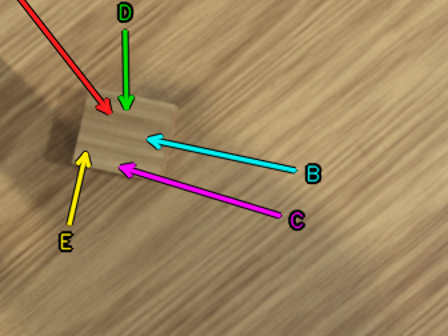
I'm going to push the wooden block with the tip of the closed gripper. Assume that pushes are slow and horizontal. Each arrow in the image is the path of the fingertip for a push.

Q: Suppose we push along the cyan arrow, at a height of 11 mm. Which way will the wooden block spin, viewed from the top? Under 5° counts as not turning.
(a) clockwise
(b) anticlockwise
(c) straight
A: c

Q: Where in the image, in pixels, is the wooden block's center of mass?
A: (126, 135)

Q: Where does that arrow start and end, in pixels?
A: From (294, 170) to (149, 139)
